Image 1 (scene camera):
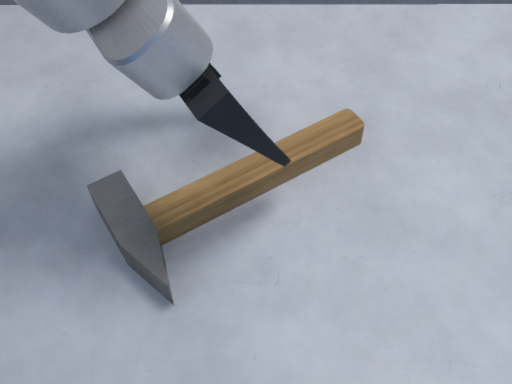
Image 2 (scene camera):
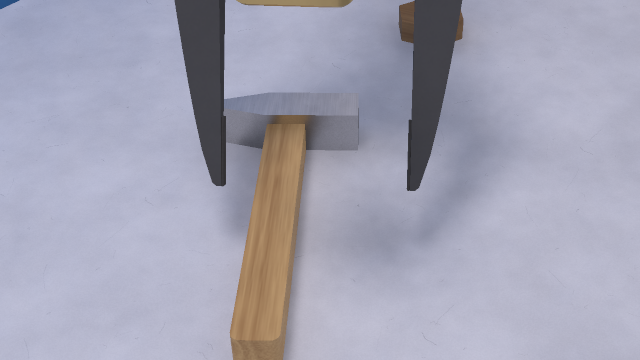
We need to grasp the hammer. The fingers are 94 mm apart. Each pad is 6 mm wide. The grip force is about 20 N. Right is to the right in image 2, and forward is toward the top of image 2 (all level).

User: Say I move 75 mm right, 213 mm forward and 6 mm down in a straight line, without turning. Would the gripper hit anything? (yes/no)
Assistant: no
